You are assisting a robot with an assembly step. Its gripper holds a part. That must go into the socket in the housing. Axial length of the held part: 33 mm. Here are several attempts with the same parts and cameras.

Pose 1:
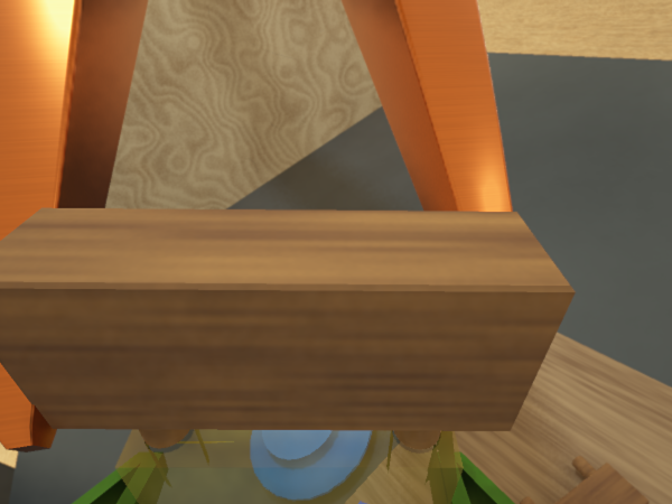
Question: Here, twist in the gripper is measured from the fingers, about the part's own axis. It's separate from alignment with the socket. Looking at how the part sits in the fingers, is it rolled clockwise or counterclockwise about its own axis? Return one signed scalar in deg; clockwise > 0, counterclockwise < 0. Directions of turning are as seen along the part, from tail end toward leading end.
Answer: 11

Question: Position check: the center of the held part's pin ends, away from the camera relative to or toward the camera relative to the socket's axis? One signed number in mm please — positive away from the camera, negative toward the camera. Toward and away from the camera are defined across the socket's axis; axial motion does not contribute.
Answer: 0.0
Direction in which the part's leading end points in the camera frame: [-0.01, 0.80, 0.60]

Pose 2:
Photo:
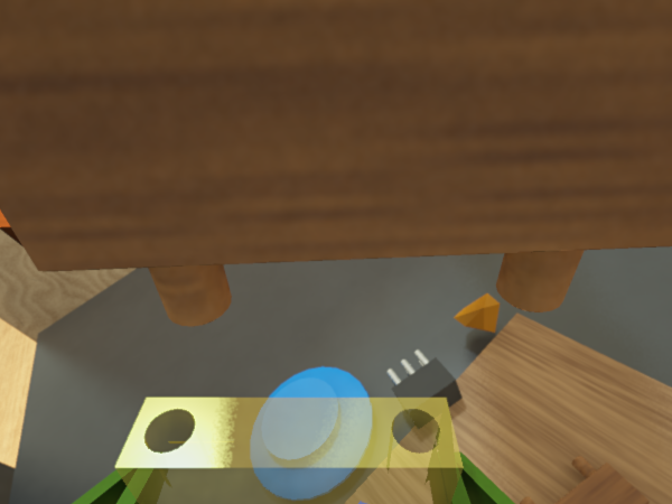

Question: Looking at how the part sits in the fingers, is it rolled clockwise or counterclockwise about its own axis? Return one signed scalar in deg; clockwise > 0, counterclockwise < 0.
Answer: 0
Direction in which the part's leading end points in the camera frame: [0.03, 0.79, 0.61]

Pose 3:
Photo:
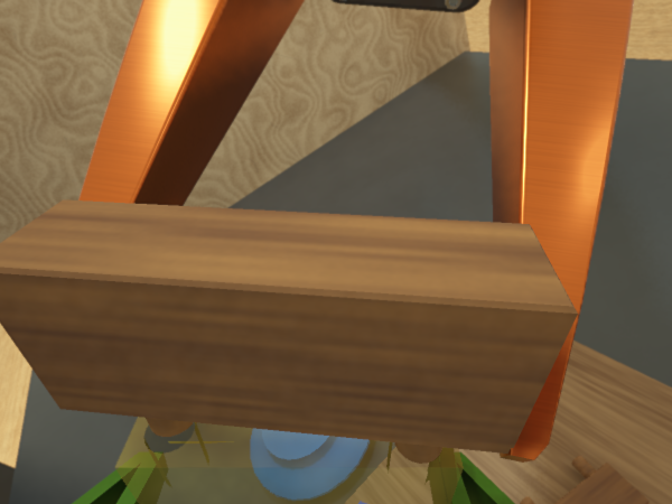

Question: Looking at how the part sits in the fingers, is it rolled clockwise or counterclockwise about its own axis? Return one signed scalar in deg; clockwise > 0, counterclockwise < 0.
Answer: -5

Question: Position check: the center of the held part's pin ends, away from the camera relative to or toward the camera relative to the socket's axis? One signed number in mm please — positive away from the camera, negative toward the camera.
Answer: -0.1
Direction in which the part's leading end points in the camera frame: [0.00, 0.80, 0.60]

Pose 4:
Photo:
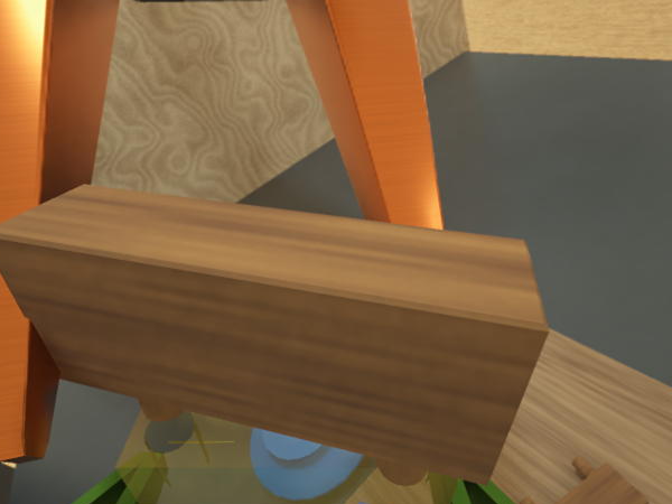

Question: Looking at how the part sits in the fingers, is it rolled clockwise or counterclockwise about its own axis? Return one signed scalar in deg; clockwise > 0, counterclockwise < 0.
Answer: 29

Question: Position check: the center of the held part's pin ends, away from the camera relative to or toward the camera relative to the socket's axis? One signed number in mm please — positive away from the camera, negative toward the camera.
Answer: -0.1
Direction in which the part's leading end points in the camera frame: [-0.01, 0.83, 0.55]

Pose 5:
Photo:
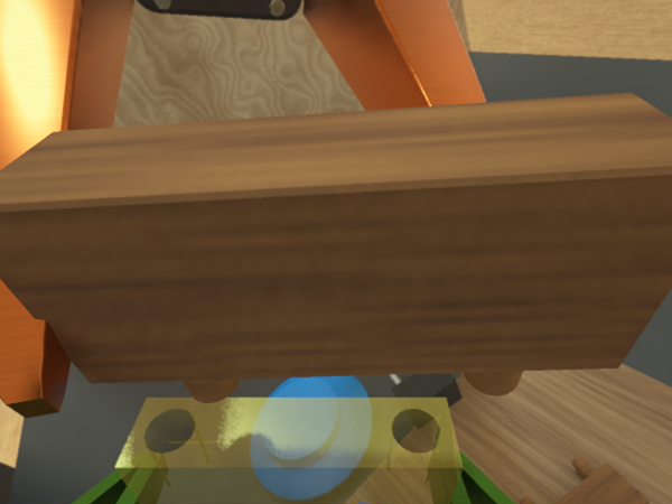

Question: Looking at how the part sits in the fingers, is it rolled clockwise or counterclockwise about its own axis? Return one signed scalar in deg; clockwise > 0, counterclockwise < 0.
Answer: 18
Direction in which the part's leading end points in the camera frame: [0.07, 0.75, 0.66]

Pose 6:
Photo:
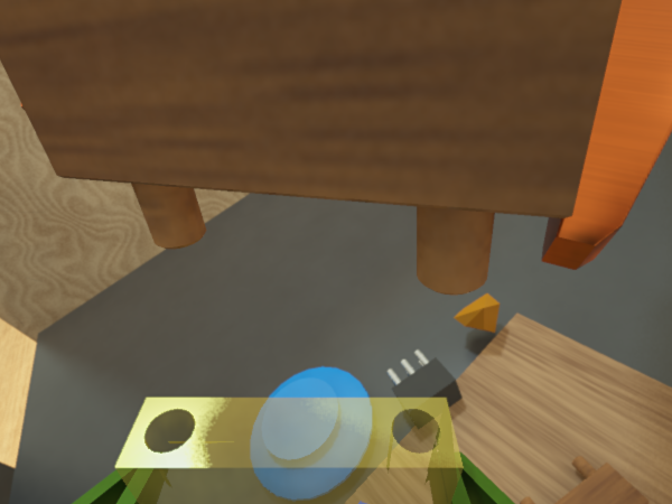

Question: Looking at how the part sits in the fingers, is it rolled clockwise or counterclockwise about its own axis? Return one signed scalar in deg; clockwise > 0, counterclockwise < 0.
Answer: 0

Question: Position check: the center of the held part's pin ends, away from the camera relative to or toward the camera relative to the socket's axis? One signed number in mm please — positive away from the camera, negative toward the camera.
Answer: 5.7
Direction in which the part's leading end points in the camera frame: [0.10, 0.84, 0.53]

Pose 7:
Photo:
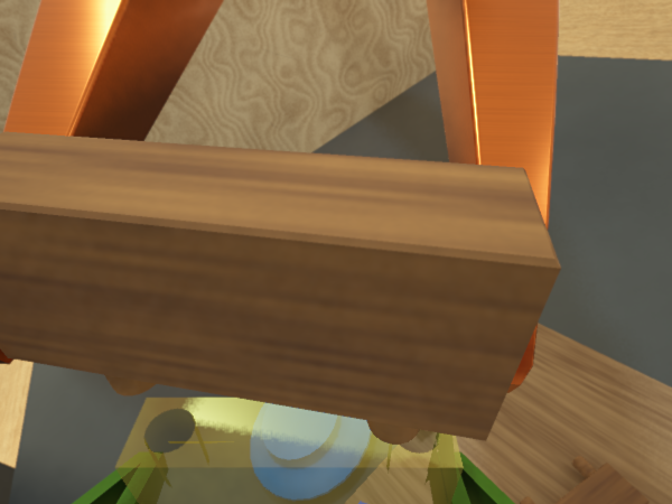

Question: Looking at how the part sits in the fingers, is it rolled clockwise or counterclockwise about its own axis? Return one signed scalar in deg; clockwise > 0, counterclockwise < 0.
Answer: 7

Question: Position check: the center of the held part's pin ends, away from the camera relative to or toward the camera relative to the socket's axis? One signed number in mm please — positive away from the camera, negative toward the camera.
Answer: 1.1
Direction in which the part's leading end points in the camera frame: [0.01, 0.77, 0.63]

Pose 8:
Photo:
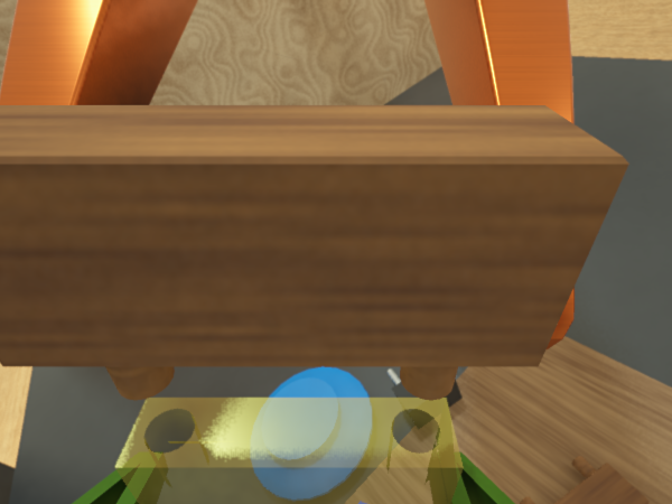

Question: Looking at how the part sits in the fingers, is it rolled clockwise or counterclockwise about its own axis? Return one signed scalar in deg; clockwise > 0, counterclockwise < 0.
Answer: 0

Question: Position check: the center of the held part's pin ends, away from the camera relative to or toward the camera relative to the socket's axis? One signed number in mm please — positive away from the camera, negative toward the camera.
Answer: 0.0
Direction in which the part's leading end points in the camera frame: [0.00, 0.80, 0.60]
